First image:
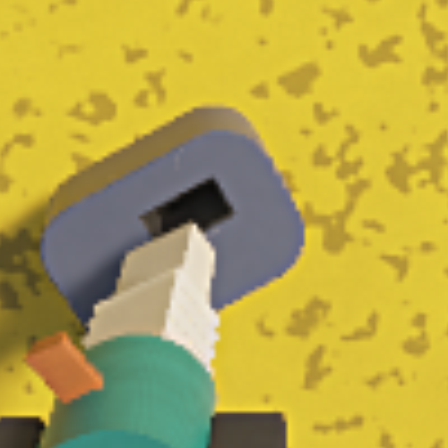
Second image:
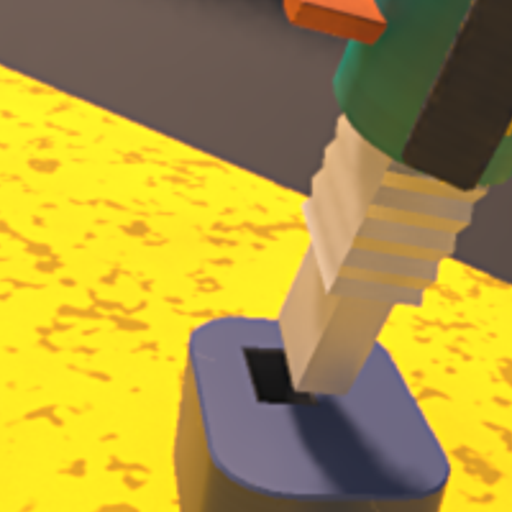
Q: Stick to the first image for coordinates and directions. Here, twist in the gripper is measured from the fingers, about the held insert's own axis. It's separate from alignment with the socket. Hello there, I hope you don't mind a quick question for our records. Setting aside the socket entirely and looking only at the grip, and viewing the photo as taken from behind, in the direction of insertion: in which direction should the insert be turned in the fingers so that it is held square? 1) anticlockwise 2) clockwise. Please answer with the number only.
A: 2
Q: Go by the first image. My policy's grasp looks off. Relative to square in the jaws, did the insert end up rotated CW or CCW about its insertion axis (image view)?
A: CCW
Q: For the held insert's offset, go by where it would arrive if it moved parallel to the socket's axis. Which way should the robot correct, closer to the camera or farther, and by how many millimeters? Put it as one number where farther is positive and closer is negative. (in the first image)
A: -4 mm
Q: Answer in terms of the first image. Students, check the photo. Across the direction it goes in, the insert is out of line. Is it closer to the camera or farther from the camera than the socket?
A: Farther
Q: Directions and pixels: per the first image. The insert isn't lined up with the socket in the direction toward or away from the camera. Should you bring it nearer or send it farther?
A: Nearer
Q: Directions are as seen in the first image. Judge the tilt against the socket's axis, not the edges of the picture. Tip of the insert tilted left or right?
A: Right
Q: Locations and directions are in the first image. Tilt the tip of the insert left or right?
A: Left
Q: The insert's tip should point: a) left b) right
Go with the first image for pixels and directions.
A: a
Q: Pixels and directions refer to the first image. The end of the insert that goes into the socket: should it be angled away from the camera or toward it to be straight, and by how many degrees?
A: Away from the camera, 12°
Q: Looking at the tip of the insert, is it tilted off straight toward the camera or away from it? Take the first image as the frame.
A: Toward
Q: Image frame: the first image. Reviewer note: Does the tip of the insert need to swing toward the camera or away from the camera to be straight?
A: The tip needs to swing 12° away from the camera.
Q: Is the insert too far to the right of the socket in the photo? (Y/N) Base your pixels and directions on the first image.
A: N
